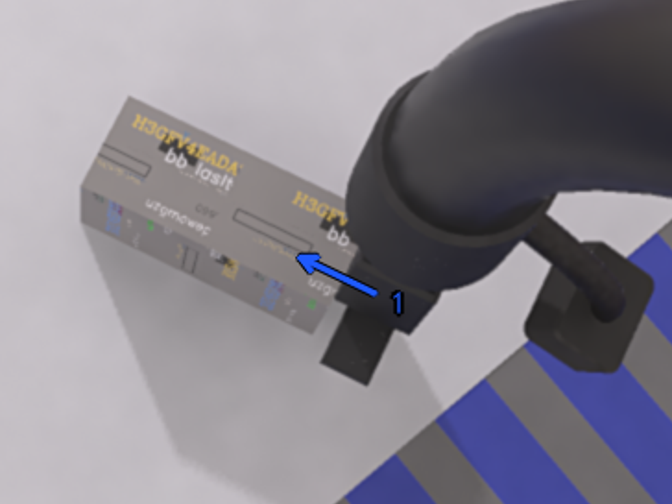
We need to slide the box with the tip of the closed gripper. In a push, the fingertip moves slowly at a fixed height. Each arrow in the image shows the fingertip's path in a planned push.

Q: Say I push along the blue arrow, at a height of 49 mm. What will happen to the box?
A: It slides along with almost no turn.
